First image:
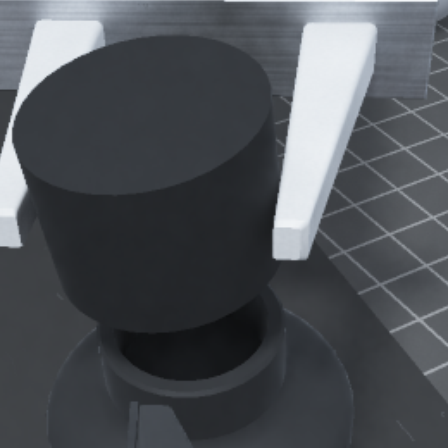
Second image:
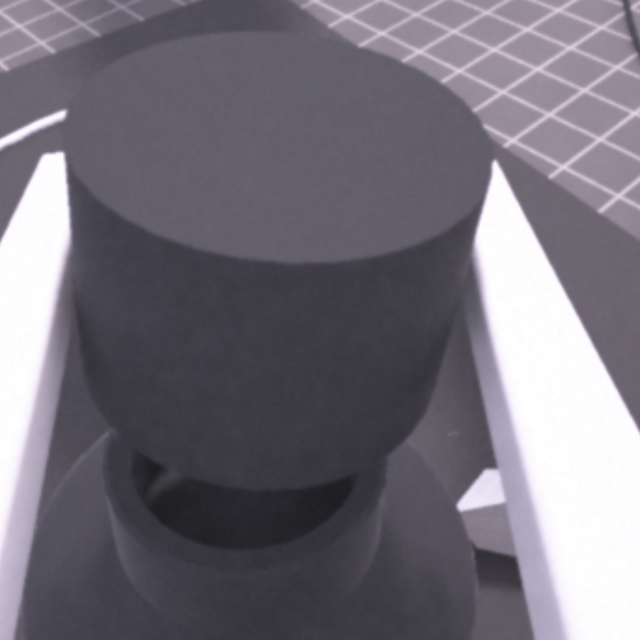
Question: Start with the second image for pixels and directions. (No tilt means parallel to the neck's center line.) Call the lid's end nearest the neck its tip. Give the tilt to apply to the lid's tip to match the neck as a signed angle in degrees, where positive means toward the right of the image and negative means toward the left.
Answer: +5°
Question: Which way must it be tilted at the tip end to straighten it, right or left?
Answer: right
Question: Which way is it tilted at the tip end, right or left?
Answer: left
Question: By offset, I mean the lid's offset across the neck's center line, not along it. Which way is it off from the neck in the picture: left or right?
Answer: Right
